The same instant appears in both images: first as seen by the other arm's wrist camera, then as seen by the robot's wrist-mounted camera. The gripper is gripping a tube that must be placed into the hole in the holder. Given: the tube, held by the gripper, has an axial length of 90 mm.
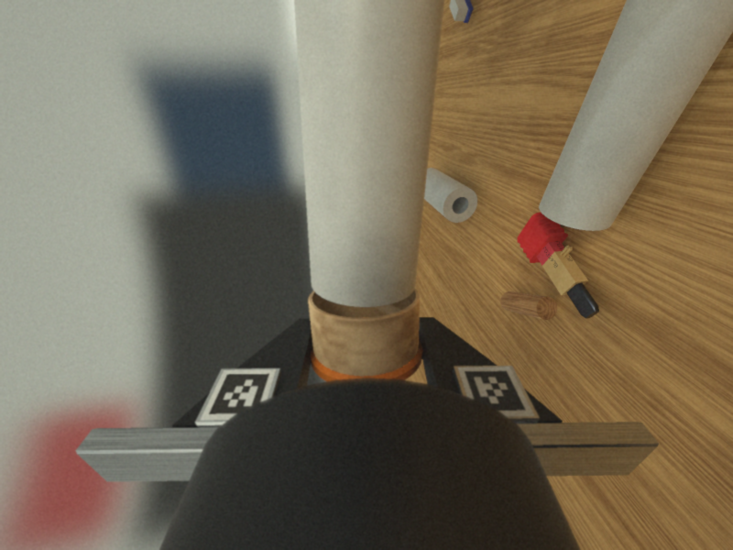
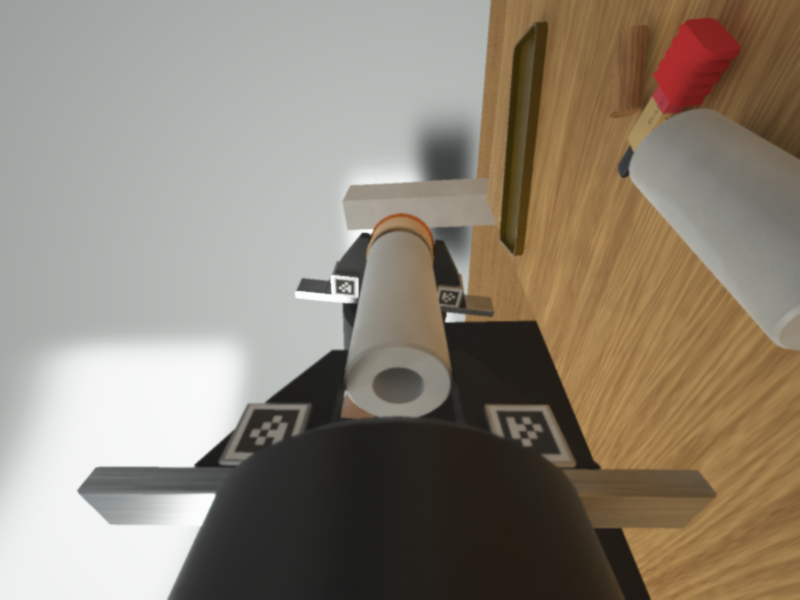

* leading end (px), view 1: (363, 280)
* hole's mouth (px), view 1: (364, 293)
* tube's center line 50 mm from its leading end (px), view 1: (366, 112)
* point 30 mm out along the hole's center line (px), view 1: (360, 204)
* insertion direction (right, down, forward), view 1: [0.03, 0.94, 0.33]
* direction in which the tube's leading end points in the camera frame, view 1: [-0.02, 0.91, 0.42]
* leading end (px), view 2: (399, 261)
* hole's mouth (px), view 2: (399, 258)
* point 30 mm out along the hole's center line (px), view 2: (396, 279)
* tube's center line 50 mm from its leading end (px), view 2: (398, 313)
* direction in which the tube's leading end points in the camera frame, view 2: [0.00, -0.54, 0.84]
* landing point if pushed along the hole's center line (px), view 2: (399, 258)
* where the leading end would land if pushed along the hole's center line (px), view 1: (364, 293)
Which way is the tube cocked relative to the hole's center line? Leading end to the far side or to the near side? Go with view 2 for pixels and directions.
near side
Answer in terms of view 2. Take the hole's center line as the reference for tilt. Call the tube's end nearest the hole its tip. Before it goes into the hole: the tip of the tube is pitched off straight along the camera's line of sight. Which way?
Toward the lens
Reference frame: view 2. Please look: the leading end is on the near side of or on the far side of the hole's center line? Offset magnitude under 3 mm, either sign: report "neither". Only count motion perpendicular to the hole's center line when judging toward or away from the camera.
neither
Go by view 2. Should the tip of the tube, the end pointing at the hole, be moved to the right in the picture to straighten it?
Yes
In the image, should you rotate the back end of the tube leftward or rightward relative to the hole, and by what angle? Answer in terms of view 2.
Leftward, 3°
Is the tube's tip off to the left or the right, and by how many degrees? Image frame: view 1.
The left, 3°
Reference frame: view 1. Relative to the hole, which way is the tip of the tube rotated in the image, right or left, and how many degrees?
Left, 3 degrees
